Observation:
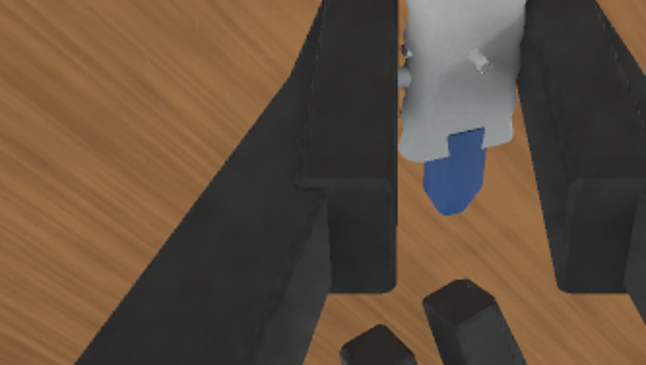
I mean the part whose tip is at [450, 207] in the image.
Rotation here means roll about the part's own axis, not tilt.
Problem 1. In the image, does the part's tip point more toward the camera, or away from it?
Away

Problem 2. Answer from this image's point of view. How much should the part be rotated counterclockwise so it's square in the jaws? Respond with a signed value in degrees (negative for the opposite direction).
-22.0
